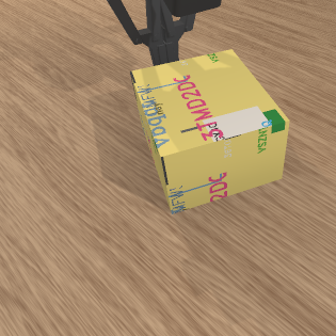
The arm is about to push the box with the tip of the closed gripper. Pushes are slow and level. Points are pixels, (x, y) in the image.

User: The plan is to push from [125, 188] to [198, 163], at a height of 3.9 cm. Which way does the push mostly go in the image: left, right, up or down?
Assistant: right

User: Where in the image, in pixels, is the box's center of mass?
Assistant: [204, 124]

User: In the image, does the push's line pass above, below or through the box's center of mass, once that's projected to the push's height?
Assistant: Below it

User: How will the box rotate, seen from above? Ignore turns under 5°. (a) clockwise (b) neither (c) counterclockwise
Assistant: c
